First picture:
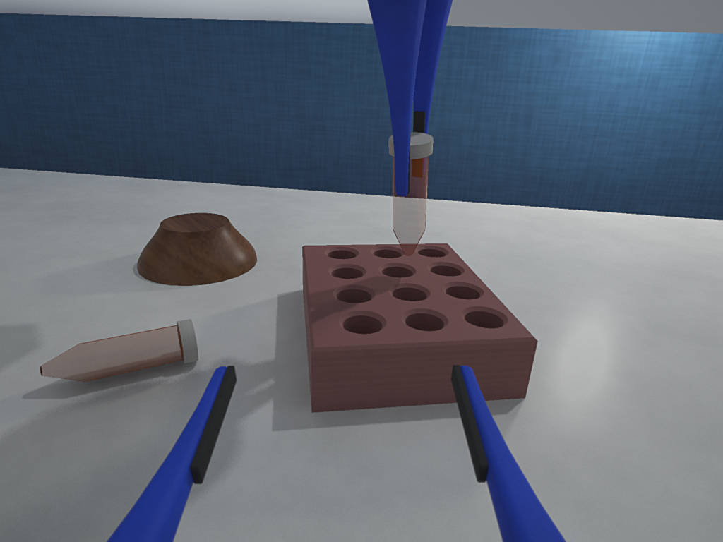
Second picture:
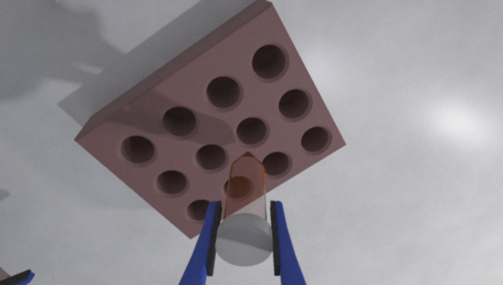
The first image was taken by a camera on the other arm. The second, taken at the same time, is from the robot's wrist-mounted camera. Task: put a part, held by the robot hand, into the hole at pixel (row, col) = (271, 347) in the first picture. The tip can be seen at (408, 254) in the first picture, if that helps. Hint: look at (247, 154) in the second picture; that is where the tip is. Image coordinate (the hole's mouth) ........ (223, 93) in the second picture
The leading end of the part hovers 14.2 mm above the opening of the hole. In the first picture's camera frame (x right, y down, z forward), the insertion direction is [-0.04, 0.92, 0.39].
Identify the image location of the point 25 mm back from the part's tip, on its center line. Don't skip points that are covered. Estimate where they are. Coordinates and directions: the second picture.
(246, 178)
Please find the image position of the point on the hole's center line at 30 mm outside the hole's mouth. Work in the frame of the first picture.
(348, 225)
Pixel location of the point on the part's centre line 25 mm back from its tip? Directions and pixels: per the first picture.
(409, 217)
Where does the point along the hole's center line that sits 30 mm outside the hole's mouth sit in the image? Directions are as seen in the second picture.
(228, 113)
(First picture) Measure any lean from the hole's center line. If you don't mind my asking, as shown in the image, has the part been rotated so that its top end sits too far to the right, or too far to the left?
Its top end sits 4° too far to the left.
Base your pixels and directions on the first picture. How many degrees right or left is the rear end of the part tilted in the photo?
4° left.
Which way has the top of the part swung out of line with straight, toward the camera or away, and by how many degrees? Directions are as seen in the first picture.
Toward the camera, 10°
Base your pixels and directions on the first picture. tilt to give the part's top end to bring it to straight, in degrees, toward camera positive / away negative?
-10°
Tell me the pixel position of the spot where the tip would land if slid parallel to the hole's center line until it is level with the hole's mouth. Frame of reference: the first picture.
(406, 275)
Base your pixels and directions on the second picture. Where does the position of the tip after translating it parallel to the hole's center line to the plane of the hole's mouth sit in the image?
(244, 143)
